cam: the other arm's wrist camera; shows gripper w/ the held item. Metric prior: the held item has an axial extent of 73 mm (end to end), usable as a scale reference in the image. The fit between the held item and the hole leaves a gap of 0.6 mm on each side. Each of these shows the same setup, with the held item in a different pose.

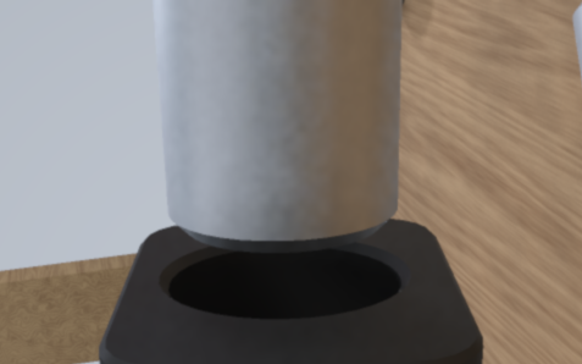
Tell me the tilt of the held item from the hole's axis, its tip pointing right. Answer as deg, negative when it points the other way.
0
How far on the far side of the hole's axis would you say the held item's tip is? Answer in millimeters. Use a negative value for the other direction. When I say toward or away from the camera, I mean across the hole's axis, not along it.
0.0
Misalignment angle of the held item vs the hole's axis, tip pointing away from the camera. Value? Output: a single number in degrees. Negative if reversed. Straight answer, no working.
0

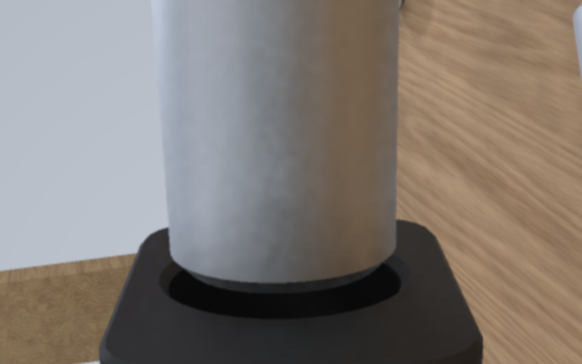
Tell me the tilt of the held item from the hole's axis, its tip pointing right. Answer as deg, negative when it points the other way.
0
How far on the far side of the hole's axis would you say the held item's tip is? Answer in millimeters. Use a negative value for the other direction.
0.6
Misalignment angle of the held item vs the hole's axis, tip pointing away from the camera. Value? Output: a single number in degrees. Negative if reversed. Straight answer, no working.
0

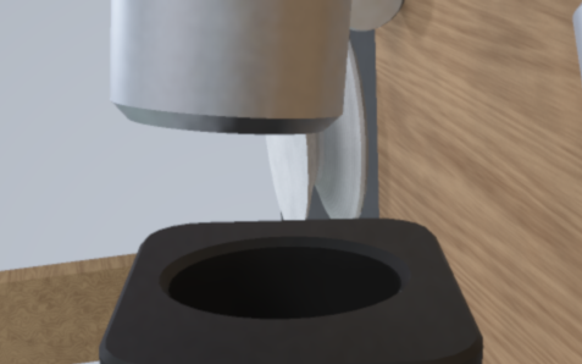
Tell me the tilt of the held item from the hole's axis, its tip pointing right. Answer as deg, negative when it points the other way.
-5
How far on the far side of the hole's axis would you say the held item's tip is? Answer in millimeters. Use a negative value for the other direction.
3.6
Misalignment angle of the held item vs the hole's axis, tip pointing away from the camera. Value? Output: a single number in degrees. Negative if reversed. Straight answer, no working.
-5

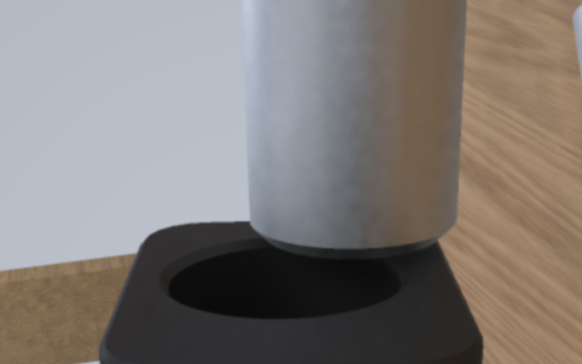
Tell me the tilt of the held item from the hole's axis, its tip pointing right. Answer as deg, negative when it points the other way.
0
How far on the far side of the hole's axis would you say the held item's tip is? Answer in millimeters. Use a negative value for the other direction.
13.3
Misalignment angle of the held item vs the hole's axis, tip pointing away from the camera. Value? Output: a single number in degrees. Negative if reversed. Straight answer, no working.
0

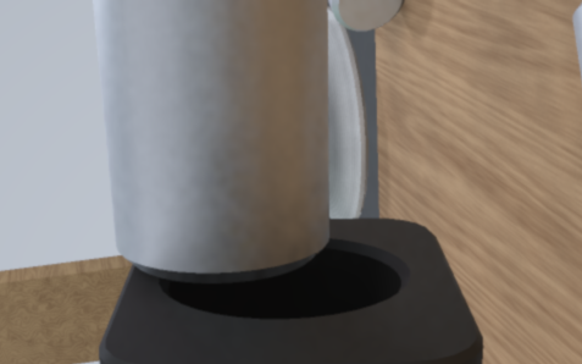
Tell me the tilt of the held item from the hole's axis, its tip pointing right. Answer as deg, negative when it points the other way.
0
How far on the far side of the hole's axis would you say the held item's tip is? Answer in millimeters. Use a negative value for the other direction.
8.2
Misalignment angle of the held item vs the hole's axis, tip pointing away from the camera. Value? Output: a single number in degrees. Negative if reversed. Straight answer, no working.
0

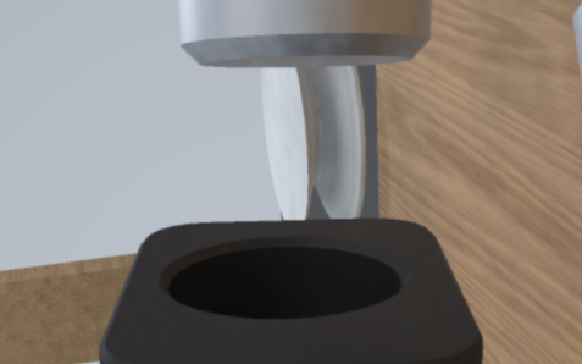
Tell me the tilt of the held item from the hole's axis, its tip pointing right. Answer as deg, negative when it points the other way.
0
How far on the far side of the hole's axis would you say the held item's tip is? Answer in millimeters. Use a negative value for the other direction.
-2.7
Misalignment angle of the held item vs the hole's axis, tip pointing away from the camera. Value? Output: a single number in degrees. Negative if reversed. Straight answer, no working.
-11

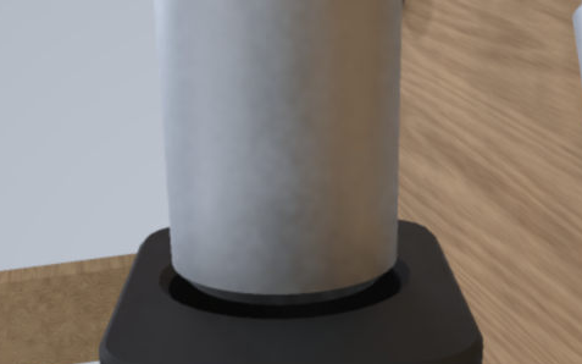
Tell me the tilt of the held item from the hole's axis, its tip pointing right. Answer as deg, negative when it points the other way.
0
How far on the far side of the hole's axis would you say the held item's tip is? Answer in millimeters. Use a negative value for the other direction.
0.4
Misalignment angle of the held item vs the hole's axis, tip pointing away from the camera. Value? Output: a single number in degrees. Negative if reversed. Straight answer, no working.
0

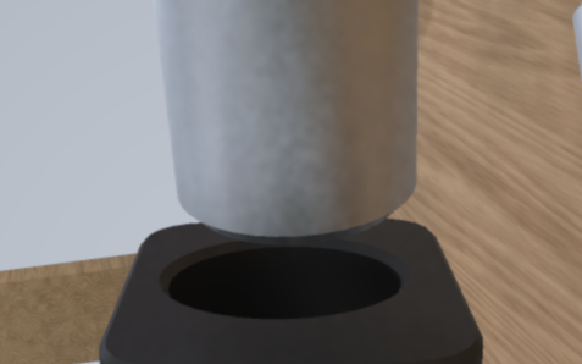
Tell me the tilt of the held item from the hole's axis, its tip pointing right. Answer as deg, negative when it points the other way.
2
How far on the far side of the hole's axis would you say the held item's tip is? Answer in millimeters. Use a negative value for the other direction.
-3.4
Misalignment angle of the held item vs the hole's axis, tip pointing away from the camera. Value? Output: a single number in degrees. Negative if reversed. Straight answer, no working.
9
